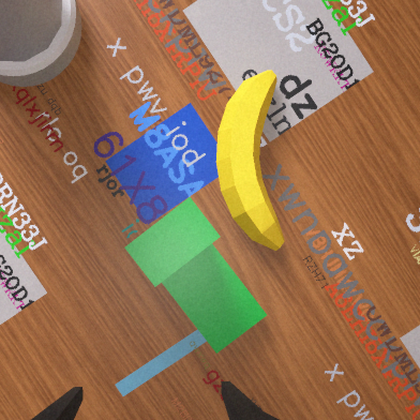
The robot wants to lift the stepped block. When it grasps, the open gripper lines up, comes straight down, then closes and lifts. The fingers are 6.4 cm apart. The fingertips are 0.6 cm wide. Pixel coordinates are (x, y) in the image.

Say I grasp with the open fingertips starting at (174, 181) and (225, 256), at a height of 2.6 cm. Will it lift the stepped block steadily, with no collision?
Yes.
